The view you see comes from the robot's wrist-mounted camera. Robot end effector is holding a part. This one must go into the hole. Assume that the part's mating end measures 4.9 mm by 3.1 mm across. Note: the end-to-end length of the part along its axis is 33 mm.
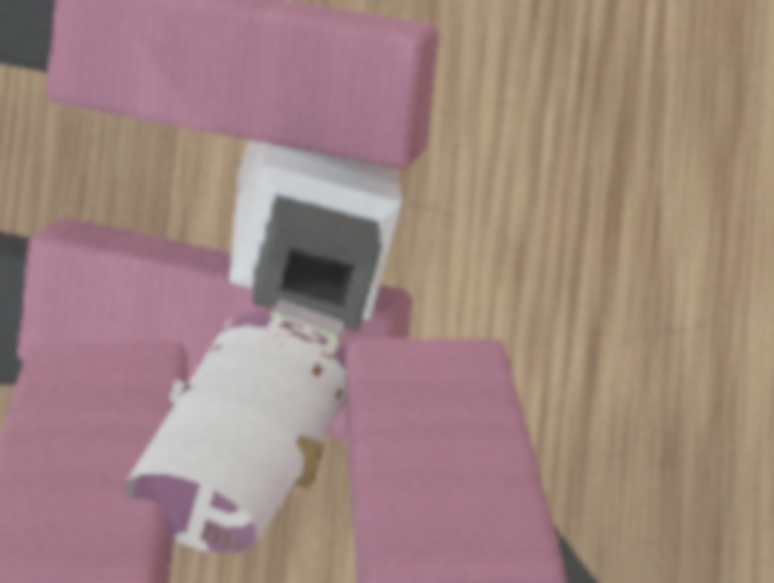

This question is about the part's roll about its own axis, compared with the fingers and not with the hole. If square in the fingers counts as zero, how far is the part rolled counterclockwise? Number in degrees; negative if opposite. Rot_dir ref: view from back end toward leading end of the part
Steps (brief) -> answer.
Across its leading end, its midline runs from (275, 319) to (338, 342)
Square in the fingers, that would run from (274, 328) to (339, 332)
So it's rolled about 17° clockwise
Answer: -17
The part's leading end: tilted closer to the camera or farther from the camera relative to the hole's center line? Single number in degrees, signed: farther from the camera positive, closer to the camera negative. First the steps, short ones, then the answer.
Leading end at (306, 330)
30 mm back along its center line: (201, 495)
If it were straight, that would be at (310, 552)
The difference has a component of 53.2 px closer to the camera
At about 17.3 px/mm, that's 53.2 / 17.3 = 3.1 mm
Its back end leans asin(3.1 / 30) = 6° that way, so its leading end points farther from the camera
Answer: 6
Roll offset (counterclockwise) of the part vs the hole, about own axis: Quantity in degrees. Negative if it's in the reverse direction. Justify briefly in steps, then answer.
Across its leading end, its midline runs from (275, 319) to (338, 342)
Matched to the hole, that would run from (275, 319) to (338, 342)
So it's rolled about 0°
Answer: 0
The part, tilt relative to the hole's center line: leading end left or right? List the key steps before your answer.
Leading end at (306, 330)
30 mm back along its center line: (201, 495)
If it were straight, that would be at (310, 552)
The difference has a component of 107.7 px left
At about 17.4 px/mm, that's 107.7 / 17.4 = 6.2 mm
Its back end leans asin(6.2 / 30) = 12° that way, so its leading end points right
Answer: right
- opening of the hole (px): (316, 277)
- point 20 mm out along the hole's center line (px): (320, 396)
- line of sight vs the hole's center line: 22 degrees
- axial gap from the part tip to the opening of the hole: 8.7 mm
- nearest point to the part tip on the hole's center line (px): (318, 325)
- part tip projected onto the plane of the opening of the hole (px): (306, 282)
